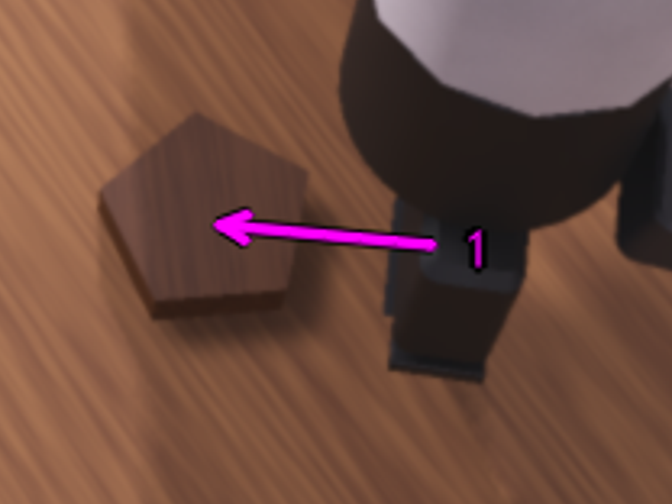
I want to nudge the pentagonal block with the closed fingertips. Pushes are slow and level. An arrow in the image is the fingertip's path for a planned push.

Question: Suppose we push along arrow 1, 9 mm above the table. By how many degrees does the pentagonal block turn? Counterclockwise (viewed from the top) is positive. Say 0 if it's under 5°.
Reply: 0
